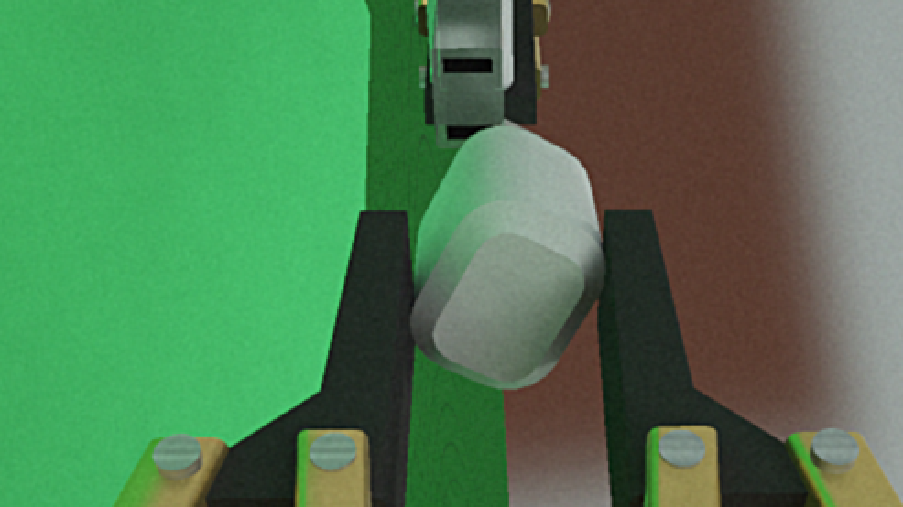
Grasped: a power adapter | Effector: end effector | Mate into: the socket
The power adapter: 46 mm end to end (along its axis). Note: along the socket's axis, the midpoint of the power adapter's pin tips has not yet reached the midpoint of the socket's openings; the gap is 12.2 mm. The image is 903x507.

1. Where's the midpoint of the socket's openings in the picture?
(468, 99)
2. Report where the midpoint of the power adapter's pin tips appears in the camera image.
(500, 166)
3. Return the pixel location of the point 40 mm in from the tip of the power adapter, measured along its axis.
(507, 287)
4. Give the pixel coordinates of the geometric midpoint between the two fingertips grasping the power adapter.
(506, 269)
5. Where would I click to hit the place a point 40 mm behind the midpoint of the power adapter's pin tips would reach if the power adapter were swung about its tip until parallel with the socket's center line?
(501, 359)
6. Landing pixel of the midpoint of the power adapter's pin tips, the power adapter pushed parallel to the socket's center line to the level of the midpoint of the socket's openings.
(500, 118)
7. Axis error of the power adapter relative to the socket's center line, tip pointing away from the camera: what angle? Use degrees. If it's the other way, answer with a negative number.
16.7
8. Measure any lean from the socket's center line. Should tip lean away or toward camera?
toward
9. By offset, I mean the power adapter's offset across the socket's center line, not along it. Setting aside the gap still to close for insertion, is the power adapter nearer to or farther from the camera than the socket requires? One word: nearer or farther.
farther
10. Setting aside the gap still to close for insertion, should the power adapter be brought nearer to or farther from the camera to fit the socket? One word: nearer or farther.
nearer
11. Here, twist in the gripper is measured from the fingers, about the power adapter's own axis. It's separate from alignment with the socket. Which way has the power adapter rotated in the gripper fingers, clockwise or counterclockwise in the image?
Clockwise
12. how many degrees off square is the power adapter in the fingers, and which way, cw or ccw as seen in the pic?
28.0° cw
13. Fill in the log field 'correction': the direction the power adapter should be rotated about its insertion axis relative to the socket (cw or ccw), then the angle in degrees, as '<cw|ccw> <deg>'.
ccw 28.2
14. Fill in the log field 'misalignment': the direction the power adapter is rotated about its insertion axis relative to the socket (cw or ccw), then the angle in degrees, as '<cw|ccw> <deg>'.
cw 28.2
